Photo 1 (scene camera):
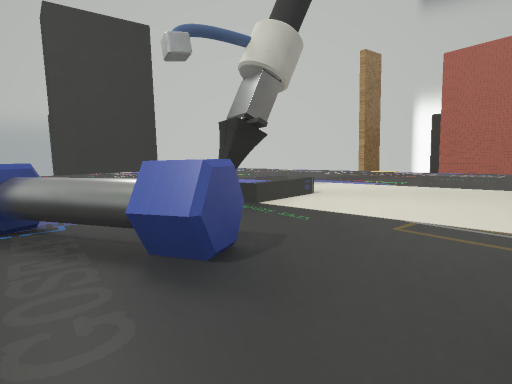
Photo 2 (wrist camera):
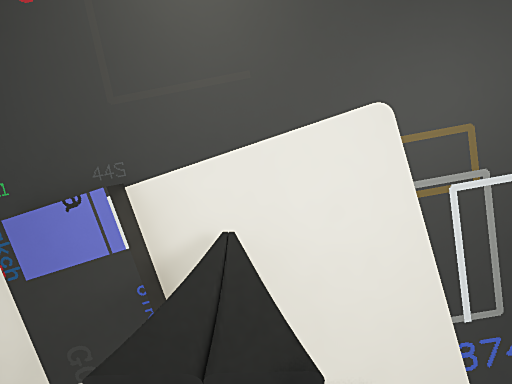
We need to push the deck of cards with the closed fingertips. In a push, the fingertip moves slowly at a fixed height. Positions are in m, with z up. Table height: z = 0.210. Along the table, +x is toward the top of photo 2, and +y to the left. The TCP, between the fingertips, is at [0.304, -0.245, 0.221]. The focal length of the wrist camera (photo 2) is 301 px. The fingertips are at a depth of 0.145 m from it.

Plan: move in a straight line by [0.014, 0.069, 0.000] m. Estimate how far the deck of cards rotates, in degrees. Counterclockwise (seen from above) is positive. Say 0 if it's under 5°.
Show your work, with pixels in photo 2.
The push goes from [229, 243] to [86, 213].
In photo 2, it goes mostly left.
The center of mass is at [88, 285].
The push's line passes above the center of mass.
Pushing left, above the center of mass, turns it counterclockwise.
Answer: 28
